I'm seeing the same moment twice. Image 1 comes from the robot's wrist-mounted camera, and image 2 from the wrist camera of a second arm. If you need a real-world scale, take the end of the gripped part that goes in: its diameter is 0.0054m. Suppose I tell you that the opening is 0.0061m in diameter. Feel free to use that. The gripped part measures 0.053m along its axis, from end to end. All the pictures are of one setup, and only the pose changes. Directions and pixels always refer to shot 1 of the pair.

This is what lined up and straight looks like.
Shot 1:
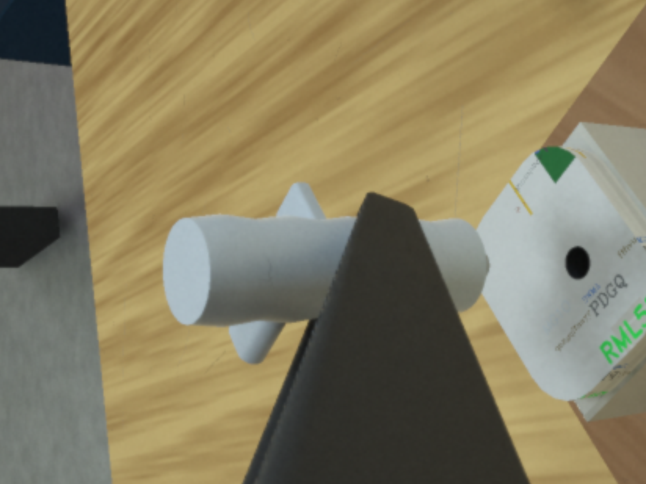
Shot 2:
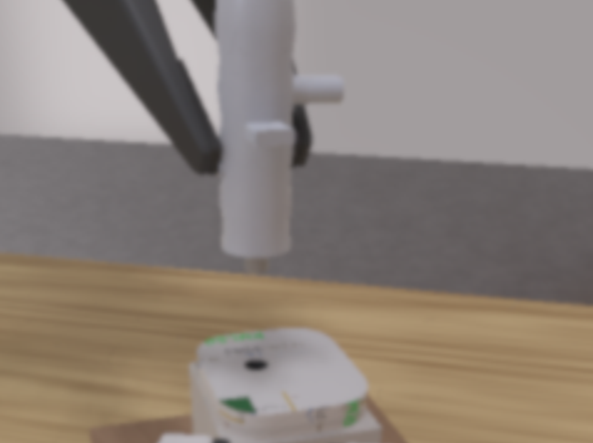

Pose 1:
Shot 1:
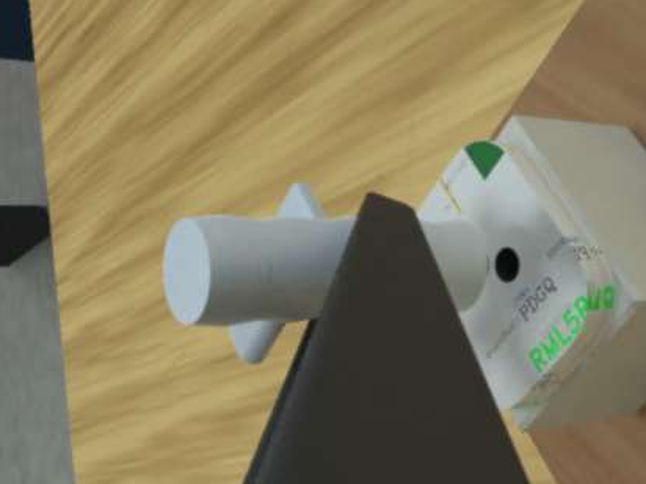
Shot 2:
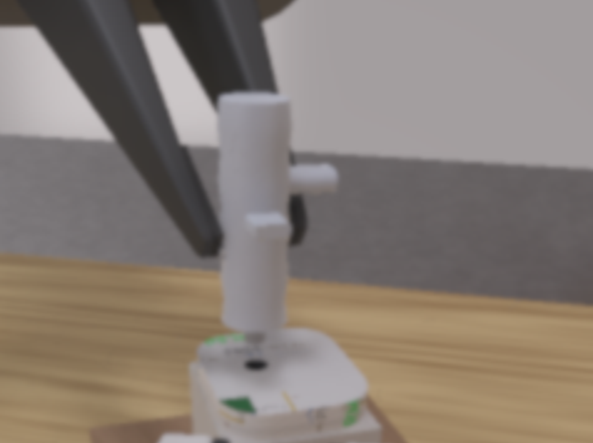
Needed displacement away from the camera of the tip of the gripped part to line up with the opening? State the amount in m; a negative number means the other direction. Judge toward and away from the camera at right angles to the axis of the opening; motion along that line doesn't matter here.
0.0003

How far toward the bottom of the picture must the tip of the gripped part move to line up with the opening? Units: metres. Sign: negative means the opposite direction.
0.0001

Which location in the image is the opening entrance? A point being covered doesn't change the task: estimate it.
(506,264)

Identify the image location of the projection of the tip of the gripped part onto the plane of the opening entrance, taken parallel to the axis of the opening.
(508,264)

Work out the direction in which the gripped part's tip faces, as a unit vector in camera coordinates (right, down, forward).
[0.78, -0.02, 0.62]

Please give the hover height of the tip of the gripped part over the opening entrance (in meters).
0.0067 m

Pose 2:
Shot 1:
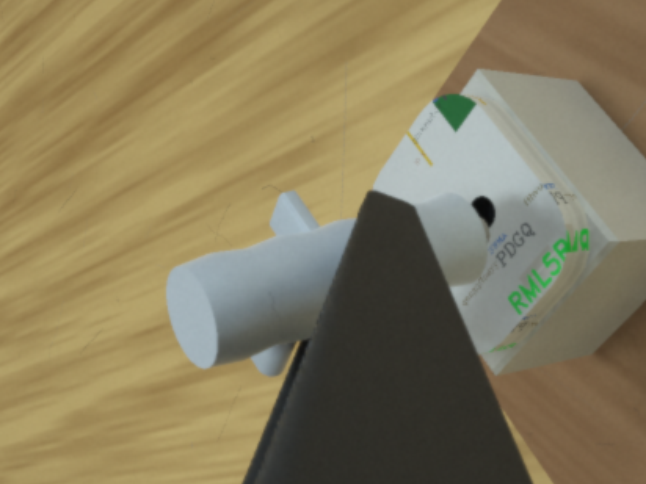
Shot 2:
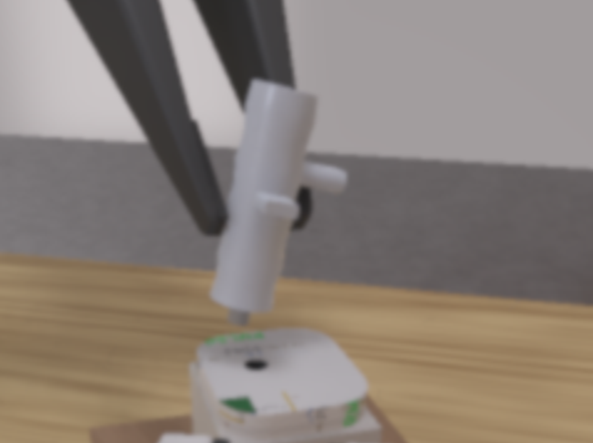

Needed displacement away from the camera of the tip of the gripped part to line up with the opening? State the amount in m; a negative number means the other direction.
0.0066

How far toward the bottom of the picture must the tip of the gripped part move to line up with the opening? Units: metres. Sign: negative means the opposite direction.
-0.0031

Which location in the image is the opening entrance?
(482,213)

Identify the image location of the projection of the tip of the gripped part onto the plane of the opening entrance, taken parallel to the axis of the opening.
(512,229)

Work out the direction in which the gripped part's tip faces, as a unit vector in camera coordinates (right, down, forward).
[0.77, -0.24, 0.59]

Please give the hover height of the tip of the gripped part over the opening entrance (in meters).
0.0089 m

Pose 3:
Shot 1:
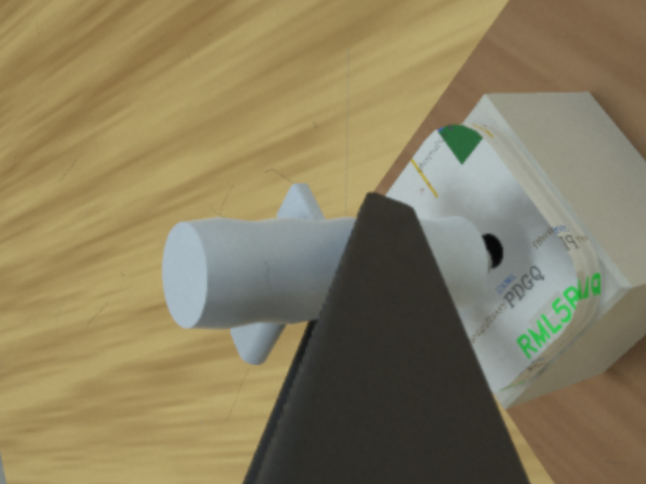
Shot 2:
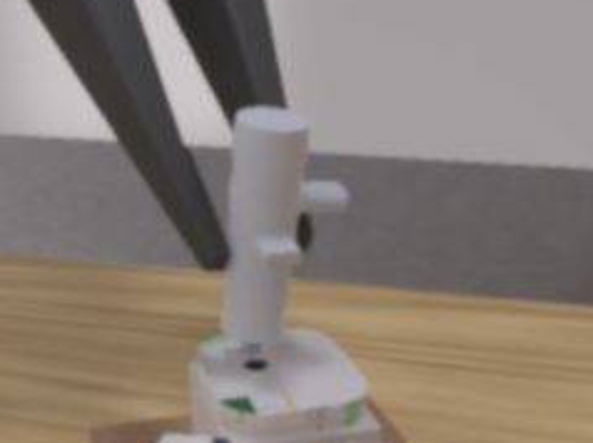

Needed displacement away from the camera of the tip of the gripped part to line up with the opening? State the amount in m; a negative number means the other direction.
0.0016

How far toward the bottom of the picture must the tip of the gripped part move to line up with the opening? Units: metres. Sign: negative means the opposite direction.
-0.0016

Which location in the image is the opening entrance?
(489,251)

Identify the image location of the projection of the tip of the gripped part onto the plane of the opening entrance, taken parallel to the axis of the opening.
(498,259)

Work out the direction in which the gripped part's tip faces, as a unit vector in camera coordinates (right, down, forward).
[0.80, -0.03, 0.60]

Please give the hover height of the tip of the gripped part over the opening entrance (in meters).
0.0045 m

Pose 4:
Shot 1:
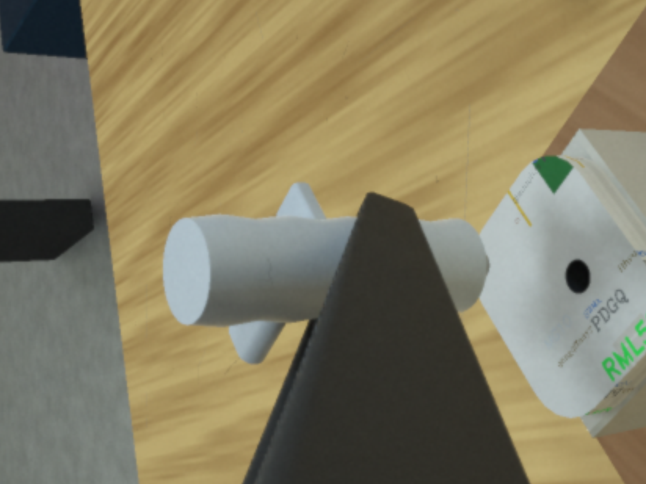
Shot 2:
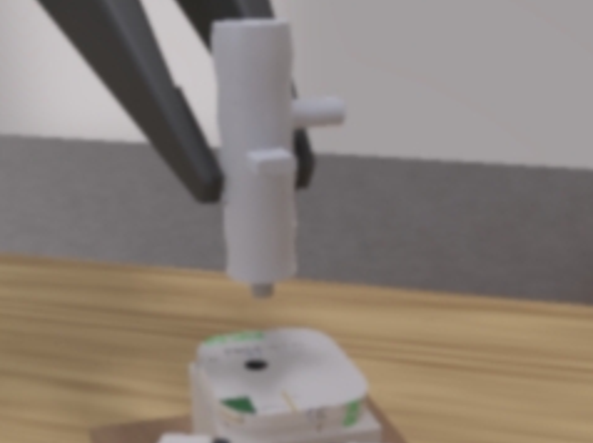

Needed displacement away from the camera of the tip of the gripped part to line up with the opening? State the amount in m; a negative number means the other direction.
-0.0030

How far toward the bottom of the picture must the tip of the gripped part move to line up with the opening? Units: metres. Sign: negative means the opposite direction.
0.0031

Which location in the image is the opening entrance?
(577,276)

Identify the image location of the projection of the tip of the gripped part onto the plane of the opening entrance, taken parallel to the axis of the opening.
(564,260)

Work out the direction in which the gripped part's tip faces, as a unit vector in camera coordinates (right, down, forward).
[0.78, -0.02, 0.62]

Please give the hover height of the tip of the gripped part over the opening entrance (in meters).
0.0199 m
